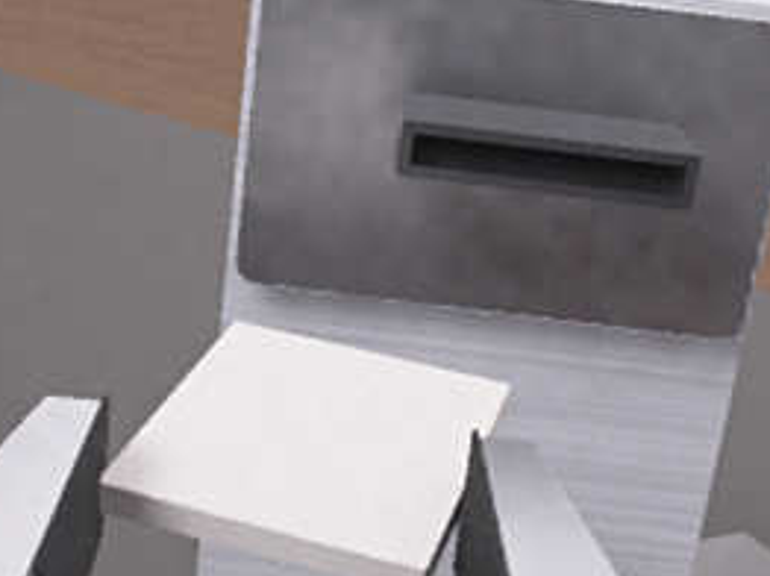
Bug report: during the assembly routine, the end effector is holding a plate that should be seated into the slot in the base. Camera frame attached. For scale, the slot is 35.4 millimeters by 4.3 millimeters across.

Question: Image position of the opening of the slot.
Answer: (547, 165)

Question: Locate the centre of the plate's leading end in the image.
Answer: (368, 365)

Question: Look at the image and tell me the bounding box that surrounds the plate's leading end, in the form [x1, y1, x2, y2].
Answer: [234, 320, 510, 411]

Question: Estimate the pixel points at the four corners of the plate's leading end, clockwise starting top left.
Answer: (236, 320), (510, 384), (506, 411), (234, 347)

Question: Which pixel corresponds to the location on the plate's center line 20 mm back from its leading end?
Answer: (314, 449)

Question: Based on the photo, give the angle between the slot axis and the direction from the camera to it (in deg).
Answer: 16.7

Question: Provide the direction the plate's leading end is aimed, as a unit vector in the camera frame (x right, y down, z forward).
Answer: [0.31, -0.40, 0.86]

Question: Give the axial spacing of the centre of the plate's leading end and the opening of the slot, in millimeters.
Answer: 18

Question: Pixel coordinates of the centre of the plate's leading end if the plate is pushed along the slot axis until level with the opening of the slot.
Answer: (371, 311)

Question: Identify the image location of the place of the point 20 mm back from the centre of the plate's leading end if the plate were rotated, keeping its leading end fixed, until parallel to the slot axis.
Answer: (365, 438)

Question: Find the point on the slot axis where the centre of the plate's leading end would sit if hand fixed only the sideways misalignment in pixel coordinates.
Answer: (563, 207)

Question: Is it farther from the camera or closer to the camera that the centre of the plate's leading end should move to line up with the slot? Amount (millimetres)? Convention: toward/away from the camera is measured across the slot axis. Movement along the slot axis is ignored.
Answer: 17 mm closer

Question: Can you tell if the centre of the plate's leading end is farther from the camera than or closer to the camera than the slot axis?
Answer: farther

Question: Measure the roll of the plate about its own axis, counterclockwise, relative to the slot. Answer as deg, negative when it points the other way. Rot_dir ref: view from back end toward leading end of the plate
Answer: 1.1

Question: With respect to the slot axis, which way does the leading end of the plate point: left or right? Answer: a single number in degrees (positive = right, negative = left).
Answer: 17.1

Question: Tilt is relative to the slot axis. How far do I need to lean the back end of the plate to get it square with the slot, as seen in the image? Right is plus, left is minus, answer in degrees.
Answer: 17.1°

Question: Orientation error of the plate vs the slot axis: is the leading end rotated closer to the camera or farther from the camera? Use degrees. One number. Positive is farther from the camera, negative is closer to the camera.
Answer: -3.1

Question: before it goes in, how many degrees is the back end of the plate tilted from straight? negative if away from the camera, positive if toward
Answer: -3.1°
